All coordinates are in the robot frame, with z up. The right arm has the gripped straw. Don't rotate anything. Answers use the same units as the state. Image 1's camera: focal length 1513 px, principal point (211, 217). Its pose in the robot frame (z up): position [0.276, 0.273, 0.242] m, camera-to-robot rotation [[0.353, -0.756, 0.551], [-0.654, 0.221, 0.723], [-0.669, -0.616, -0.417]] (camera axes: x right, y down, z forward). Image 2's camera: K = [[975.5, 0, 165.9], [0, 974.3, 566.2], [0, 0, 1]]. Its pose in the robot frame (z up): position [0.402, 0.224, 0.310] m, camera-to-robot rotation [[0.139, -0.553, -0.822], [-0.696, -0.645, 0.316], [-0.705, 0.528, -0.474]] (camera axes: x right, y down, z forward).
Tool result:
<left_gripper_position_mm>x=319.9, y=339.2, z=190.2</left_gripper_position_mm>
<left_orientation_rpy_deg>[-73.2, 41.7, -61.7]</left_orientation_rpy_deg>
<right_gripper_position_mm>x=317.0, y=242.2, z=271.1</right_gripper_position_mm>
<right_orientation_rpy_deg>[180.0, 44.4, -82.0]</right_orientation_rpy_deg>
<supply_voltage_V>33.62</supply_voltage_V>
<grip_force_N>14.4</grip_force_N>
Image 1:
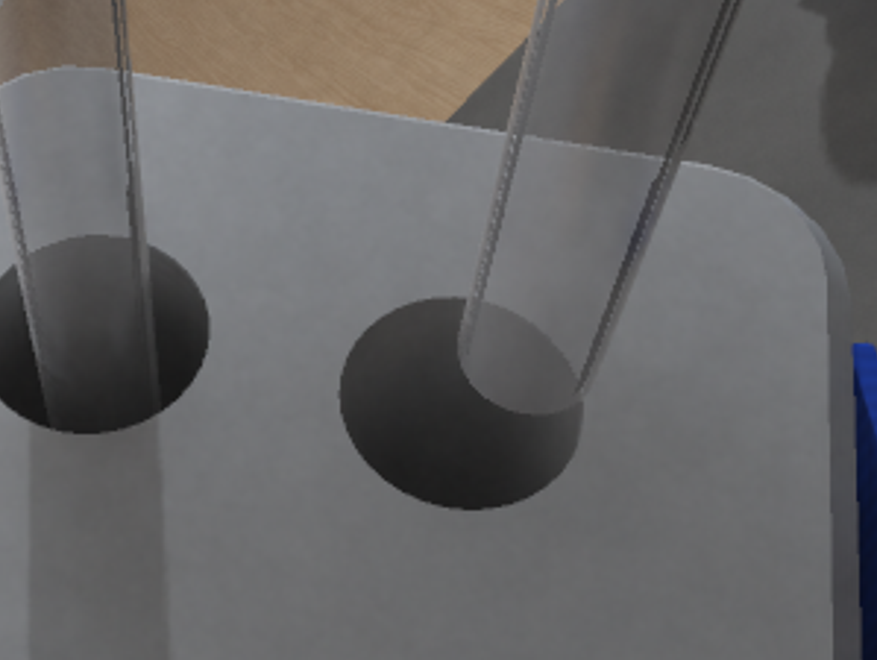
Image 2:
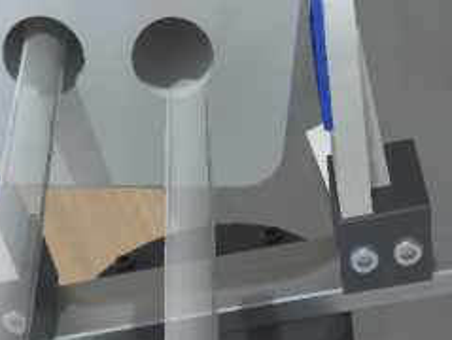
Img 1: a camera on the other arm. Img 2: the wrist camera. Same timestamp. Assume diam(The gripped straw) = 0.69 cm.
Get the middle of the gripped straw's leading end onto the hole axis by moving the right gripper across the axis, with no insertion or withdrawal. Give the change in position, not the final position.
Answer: x=1.5, y=1.9, z=1.9

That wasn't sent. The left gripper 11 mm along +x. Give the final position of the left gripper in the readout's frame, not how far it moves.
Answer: x=330.9, y=339.2, z=190.2

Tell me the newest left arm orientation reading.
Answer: [-73.2, 41.7, -61.7]
